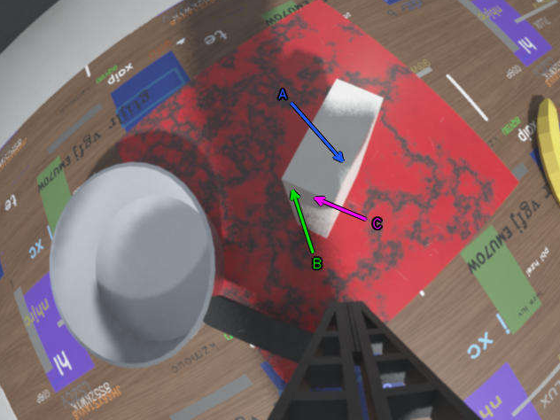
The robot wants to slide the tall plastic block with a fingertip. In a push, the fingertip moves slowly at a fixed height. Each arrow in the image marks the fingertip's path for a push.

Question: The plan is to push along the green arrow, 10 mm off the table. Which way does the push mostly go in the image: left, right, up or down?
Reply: up

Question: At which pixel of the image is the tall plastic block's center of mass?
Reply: (331, 175)

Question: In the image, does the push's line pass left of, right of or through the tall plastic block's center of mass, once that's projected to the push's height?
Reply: Left of it

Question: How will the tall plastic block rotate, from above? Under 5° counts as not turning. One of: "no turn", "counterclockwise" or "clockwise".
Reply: clockwise
